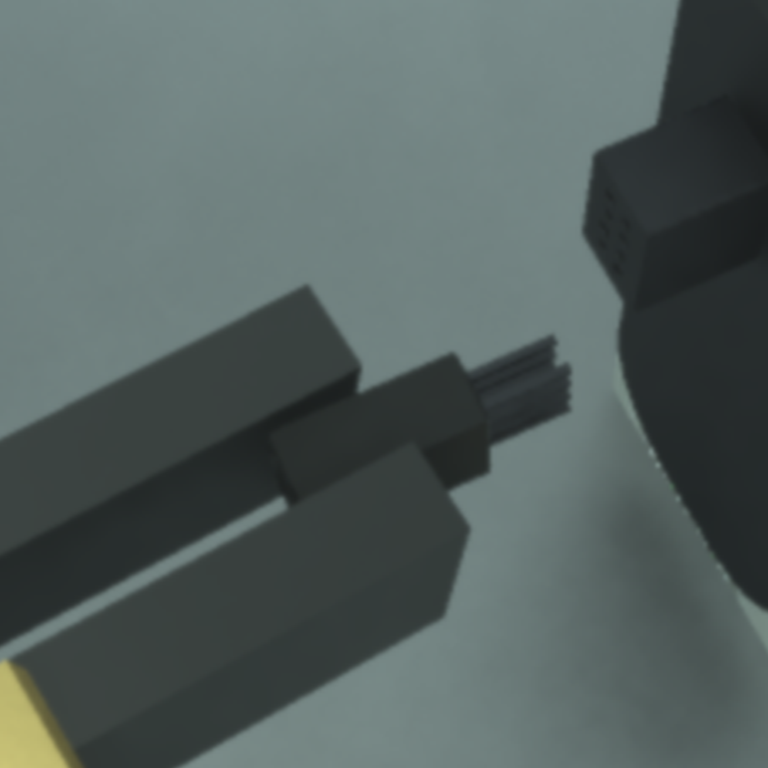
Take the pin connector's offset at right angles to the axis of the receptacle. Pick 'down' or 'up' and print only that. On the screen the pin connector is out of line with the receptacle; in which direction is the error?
down

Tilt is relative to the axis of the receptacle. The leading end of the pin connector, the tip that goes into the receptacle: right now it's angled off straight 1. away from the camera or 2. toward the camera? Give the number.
2

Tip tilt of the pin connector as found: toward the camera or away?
As found, the tip is tilted 5.1° toward the camera.
